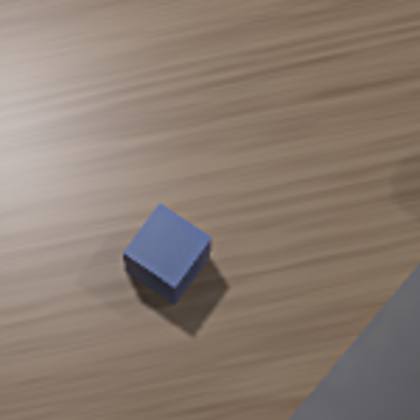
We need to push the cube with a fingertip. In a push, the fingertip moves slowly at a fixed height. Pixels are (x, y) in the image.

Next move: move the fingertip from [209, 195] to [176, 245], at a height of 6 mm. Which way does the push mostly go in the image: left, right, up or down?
down

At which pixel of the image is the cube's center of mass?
[167, 254]

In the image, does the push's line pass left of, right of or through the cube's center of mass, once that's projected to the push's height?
Through it

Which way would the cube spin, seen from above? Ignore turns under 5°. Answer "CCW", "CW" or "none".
none
